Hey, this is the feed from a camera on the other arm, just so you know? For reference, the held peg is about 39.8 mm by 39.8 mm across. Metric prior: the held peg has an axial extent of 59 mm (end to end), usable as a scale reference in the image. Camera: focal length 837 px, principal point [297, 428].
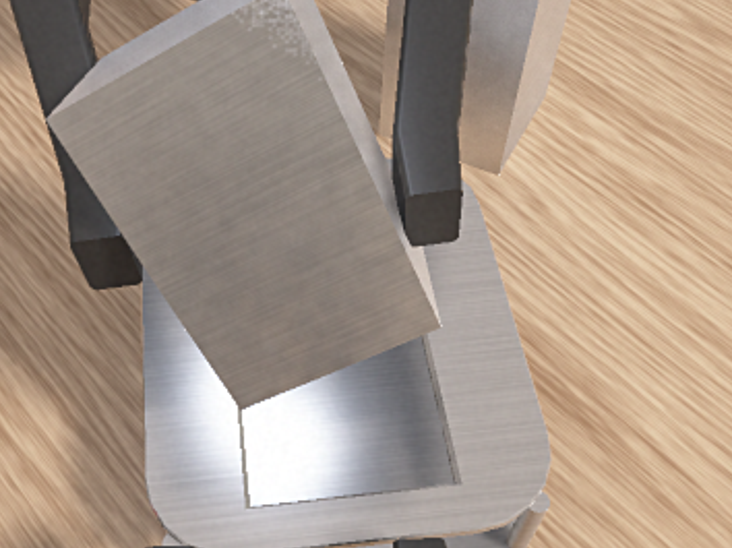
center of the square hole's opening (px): [339, 404]
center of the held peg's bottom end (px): [335, 317]
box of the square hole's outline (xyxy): [235, 316, 456, 504]
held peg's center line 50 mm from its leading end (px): [206, 79]
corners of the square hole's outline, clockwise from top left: [235, 336], [418, 316], [456, 480], [250, 504]
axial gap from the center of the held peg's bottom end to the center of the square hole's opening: 22 mm
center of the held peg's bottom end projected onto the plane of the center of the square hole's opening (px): [334, 379]
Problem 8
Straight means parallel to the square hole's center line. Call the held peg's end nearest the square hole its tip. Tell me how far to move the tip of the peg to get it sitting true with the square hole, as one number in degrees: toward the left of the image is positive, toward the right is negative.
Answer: 26°
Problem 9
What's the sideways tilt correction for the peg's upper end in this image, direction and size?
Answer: Right, 26°
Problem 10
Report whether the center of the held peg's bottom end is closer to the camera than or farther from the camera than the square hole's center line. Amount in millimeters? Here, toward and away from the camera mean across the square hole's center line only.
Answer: farther, 7 mm
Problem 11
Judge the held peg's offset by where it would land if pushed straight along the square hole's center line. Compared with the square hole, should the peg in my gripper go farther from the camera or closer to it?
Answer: It should go closer to the camera.
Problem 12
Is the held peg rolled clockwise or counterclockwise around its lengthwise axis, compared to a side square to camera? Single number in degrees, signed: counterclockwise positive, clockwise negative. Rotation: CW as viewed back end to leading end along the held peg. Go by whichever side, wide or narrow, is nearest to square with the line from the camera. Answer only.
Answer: -13
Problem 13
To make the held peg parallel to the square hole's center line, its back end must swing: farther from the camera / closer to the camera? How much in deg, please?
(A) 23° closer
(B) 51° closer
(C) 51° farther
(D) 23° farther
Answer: A
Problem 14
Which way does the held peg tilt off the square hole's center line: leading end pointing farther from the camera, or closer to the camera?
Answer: closer
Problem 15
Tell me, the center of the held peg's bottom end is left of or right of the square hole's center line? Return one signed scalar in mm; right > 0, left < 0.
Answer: -1
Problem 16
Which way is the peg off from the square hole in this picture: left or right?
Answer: left
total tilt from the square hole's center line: 35°
